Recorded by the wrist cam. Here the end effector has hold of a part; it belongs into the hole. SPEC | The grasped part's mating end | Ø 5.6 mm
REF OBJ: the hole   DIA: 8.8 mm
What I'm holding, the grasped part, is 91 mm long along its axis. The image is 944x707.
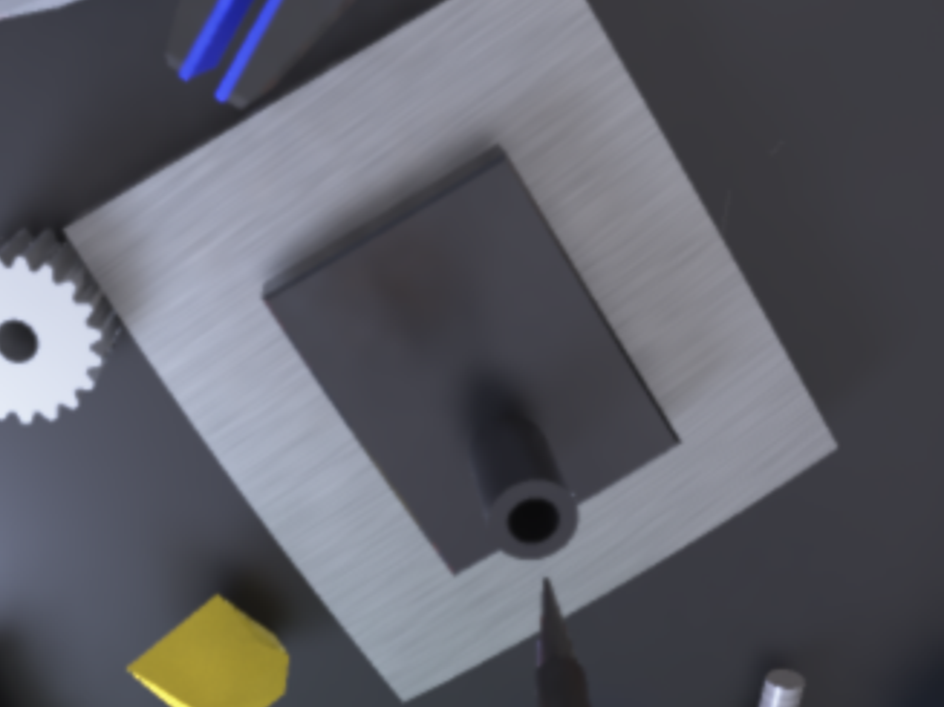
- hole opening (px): (533, 520)
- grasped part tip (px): (546, 580)
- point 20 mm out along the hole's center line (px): (554, 578)
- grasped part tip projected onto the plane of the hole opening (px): (525, 520)

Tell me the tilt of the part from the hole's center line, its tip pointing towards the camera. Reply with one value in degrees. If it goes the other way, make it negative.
-3

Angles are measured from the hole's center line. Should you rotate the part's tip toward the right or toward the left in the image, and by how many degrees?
Toward the left, 5°

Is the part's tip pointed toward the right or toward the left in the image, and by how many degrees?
Toward the right, 5°
